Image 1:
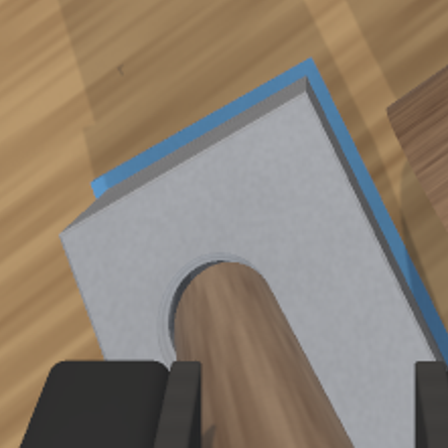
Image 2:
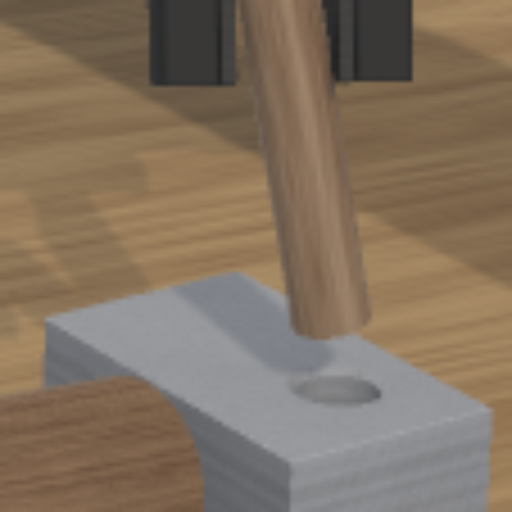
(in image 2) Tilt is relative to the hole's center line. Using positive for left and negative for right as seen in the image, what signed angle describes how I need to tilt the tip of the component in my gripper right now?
10.1°
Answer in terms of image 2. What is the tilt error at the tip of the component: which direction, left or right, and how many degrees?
Right, 10.1°
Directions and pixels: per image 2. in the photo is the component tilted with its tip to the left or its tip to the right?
right
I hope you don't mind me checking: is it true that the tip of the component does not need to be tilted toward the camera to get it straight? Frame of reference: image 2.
No
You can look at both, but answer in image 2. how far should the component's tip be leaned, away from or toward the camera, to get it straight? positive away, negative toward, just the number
-4.6°
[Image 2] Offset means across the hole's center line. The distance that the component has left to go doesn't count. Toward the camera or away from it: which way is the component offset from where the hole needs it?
Toward
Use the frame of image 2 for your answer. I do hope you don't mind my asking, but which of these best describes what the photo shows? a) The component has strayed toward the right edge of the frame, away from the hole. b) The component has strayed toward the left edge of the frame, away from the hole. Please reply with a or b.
b
